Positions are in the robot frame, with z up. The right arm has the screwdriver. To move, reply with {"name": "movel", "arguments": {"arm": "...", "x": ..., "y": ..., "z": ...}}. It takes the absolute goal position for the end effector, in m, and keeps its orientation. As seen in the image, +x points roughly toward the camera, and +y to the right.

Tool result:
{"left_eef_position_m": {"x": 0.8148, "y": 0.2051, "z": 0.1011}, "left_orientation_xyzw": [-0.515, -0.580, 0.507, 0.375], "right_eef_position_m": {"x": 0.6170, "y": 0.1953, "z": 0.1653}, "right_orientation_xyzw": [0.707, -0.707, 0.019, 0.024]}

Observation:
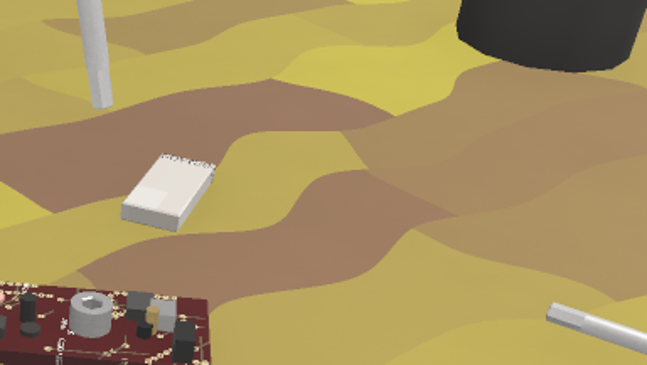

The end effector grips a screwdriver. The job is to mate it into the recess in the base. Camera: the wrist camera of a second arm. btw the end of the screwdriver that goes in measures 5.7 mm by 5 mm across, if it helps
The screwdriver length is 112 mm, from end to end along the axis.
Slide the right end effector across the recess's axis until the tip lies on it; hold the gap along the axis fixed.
{"name": "movel", "arguments": {"arm": "right", "x": 0.6077, "y": 0.1973, "z": 0.1653}}
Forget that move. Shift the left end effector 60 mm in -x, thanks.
{"name": "movel", "arguments": {"arm": "left", "x": 0.7548, "y": 0.2051, "z": 0.1011}}
